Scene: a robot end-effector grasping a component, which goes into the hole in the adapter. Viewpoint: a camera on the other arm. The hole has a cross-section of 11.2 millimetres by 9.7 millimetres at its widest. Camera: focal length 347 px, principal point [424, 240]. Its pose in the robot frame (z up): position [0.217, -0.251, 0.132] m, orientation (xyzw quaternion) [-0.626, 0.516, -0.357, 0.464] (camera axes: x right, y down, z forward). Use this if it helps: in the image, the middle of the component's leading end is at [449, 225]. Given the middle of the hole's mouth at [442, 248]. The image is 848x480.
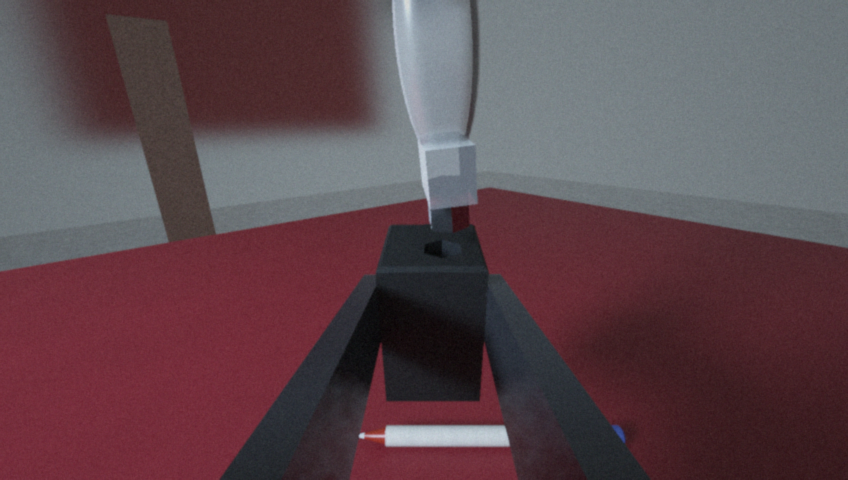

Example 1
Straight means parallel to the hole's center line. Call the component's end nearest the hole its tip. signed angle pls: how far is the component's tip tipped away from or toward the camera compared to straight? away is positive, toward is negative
+2°
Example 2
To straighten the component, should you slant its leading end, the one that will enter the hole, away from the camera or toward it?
toward
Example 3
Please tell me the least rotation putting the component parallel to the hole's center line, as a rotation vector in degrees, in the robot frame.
[4, 2, 1]
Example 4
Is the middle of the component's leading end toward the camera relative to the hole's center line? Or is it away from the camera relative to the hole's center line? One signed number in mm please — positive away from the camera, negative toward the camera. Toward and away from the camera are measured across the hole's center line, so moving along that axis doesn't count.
0.2
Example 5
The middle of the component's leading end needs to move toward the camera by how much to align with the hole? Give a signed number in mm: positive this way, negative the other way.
0.2
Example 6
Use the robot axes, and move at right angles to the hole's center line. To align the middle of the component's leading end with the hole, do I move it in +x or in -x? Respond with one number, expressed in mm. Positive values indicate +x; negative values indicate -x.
-0.4
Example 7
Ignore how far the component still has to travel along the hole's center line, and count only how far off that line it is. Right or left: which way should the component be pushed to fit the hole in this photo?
It should be pushed to the left.
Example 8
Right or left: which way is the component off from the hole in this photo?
It's off to the right.
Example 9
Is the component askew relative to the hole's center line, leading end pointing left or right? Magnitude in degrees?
Right, 5 degrees
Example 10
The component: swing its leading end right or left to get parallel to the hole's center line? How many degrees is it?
Left, 5 degrees
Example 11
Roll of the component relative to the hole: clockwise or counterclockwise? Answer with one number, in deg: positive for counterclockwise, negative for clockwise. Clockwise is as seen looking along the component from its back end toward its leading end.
6
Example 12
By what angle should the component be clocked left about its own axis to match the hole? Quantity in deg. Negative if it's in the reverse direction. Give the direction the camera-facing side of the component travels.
6
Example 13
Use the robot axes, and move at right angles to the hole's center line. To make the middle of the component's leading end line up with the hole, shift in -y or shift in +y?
+y
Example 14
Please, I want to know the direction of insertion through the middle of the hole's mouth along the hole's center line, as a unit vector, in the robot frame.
[0.10, 0.04, -0.99]
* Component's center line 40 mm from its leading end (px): [436, 48]
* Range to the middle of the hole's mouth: 9.2 cm
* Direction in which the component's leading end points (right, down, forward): [0.10, 0.90, 0.43]
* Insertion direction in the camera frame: [0.02, 0.91, 0.41]
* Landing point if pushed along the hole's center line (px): [449, 248]
